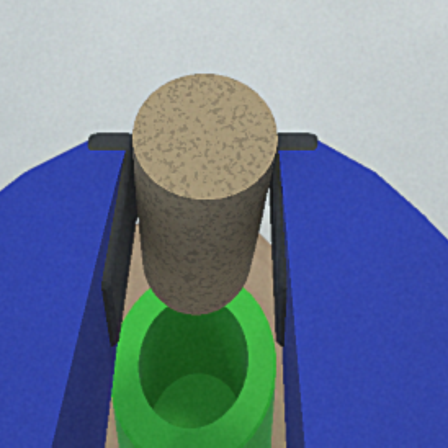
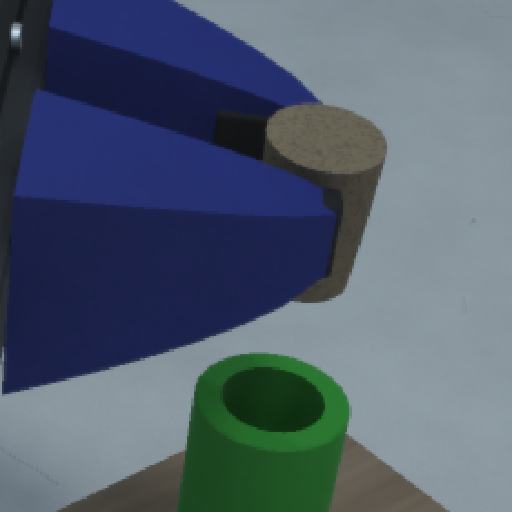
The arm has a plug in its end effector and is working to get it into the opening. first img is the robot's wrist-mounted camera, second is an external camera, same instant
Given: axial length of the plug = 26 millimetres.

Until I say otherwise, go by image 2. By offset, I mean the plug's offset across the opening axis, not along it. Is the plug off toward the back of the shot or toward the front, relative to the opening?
Toward the front
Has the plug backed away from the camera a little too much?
No
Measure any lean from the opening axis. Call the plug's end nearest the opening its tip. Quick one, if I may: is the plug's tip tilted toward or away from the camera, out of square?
Away
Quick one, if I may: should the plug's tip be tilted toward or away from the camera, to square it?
Toward
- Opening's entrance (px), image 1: [193, 357]
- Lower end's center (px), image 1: [197, 253]
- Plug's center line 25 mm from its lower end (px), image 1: [205, 136]
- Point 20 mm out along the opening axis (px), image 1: [191, 287]
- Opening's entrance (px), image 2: [273, 399]
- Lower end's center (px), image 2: [299, 271]
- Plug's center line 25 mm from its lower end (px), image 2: [325, 144]
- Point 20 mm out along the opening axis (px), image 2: [289, 306]
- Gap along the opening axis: 27.8 mm
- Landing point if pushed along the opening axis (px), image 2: [275, 403]
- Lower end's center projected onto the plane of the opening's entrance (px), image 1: [200, 354]
